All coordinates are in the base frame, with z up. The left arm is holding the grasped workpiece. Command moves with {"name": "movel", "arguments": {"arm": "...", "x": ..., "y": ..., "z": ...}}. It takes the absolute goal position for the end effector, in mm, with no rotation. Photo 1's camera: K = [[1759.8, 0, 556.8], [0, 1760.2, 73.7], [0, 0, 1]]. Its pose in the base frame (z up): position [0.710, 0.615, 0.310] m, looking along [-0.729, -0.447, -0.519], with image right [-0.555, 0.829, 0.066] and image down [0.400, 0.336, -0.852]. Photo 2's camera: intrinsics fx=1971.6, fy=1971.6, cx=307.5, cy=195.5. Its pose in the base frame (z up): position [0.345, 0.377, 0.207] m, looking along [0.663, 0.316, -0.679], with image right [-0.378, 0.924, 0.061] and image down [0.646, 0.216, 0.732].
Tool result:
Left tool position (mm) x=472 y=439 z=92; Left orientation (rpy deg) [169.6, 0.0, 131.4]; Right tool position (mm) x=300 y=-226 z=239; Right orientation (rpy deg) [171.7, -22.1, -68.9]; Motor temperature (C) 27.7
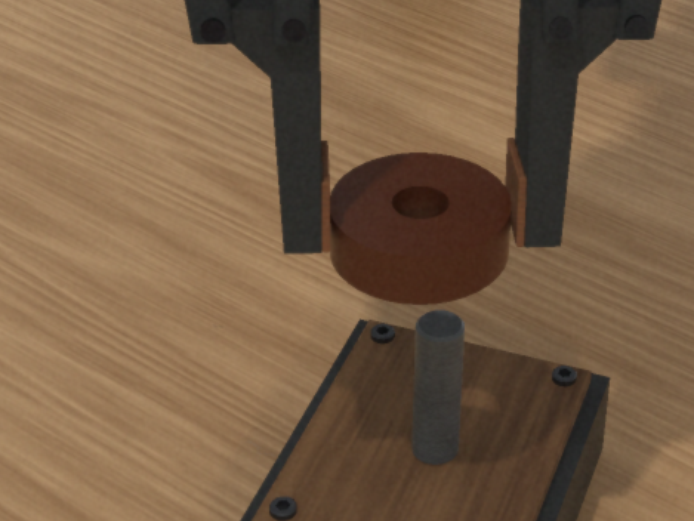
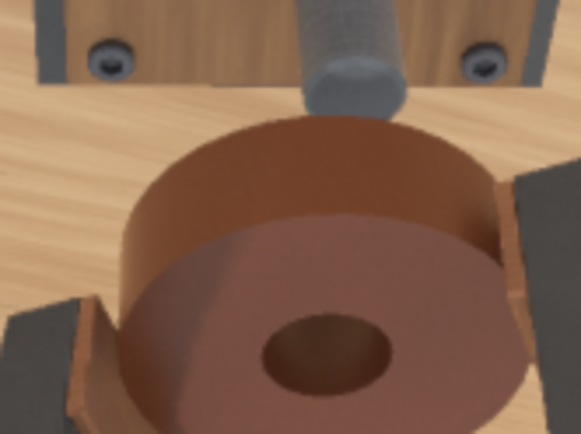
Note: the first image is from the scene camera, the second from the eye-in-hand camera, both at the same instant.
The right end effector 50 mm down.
{"name": "movel", "arguments": {"arm": "right", "x": 300, "y": -226, "z": 189}}
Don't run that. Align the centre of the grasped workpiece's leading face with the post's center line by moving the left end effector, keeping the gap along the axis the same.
{"name": "movel", "arguments": {"arm": "left", "x": 469, "y": 443, "z": 92}}
